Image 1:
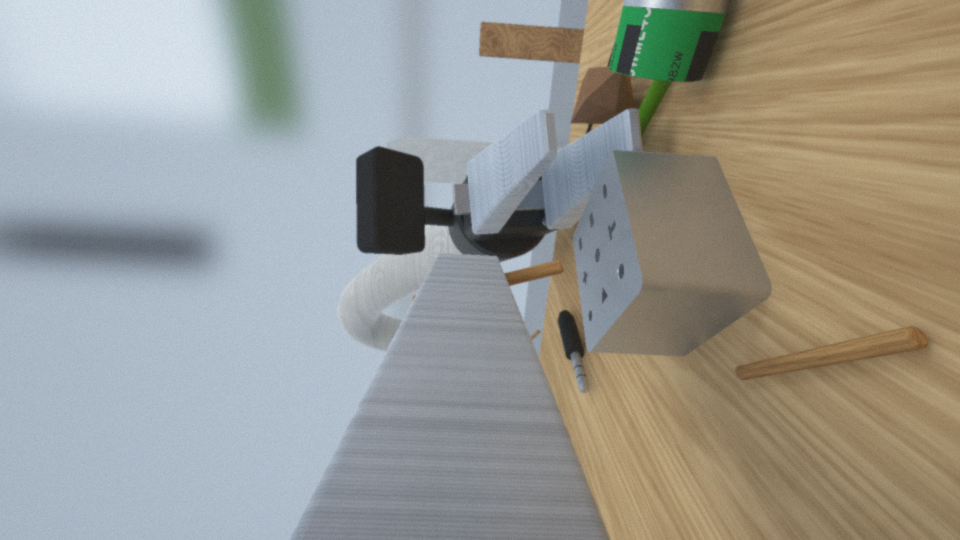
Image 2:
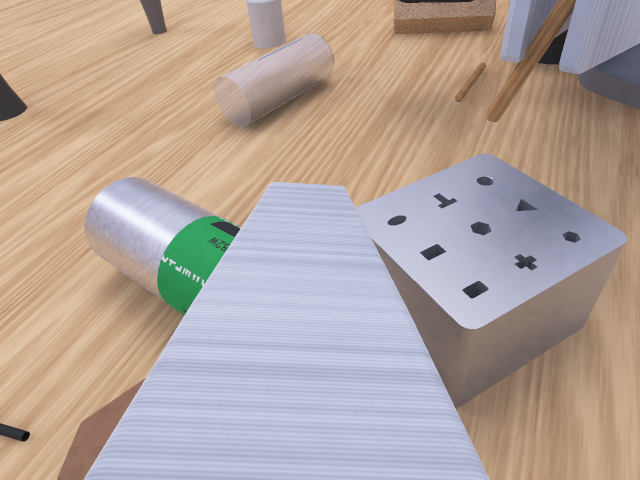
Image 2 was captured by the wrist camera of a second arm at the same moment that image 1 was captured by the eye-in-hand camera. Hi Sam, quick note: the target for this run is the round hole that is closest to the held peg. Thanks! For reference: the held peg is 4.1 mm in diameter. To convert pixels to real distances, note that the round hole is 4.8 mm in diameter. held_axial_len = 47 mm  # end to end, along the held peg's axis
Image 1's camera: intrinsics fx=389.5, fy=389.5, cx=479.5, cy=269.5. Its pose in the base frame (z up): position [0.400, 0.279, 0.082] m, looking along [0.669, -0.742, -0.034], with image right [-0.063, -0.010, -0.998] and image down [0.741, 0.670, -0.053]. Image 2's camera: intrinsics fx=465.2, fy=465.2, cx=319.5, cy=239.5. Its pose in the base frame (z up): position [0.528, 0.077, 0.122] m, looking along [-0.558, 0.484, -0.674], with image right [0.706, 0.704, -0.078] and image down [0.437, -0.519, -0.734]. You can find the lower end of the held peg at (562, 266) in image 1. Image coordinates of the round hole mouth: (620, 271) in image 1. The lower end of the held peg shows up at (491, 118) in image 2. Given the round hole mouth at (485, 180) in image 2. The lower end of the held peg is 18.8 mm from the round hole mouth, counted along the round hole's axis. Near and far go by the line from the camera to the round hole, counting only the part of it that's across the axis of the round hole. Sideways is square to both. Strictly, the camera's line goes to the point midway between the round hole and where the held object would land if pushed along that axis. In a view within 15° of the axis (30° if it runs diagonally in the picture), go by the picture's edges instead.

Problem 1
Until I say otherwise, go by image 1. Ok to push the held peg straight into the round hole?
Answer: Not yet. Tilt the held peg's tail end 17 degrees toward the top of the picture and 12 degrees toward the viewer, pivoting on its tip. Shift the held peg 1 mm toward the bottom of the picture and 4 mm away from the viewer. Then guide it straight in.
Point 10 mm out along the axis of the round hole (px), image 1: (588, 269)
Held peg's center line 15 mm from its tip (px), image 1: (512, 278)
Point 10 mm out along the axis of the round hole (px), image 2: (490, 152)
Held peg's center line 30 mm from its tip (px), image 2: (556, 19)
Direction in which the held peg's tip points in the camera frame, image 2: [-0.21, 0.56, 0.81]
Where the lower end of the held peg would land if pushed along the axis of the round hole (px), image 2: (480, 173)
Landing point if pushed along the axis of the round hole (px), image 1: (625, 269)

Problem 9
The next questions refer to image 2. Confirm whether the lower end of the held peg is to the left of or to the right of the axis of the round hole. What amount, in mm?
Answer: Left, 2 mm

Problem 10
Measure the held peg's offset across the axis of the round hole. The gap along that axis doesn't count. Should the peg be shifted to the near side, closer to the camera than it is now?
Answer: Yes

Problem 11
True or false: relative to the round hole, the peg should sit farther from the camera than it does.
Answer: False
